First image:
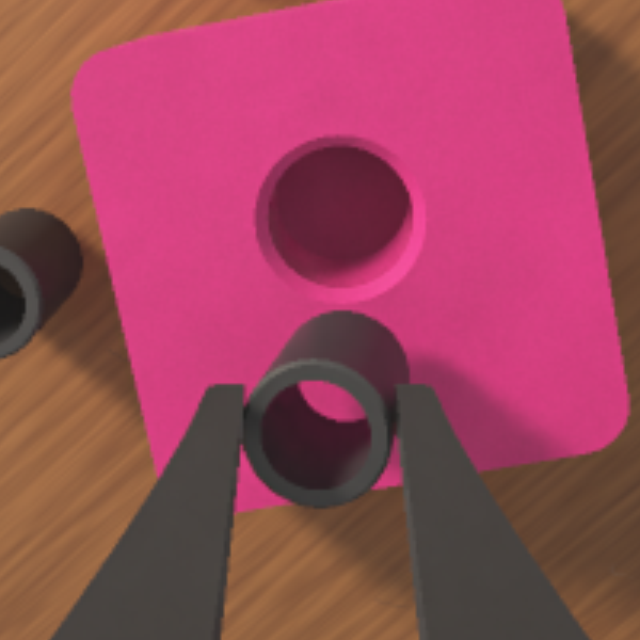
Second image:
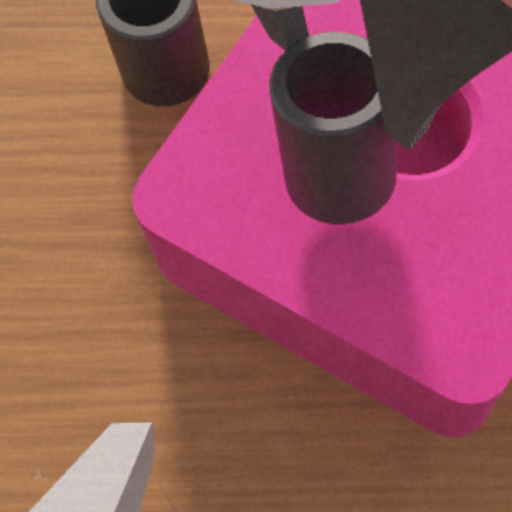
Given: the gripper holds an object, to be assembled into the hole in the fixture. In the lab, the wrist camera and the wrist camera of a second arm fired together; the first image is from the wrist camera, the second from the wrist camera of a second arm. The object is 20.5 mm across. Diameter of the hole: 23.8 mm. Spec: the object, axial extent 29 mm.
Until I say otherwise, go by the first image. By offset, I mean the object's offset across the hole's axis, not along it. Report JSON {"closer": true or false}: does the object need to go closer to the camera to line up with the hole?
{"closer": true}

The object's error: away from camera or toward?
Away from the camera.

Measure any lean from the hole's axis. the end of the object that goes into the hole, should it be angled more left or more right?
left

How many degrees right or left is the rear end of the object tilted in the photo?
7° left.

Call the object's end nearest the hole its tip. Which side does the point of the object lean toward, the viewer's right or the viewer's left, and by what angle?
The viewer's right, 7°

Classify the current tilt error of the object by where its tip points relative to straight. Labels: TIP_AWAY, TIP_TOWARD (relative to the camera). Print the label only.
TIP_AWAY

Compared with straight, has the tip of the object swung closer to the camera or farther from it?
farther

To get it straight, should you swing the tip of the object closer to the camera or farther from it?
closer

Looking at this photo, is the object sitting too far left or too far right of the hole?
It's sitting too far right.

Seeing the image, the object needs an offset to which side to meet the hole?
The left
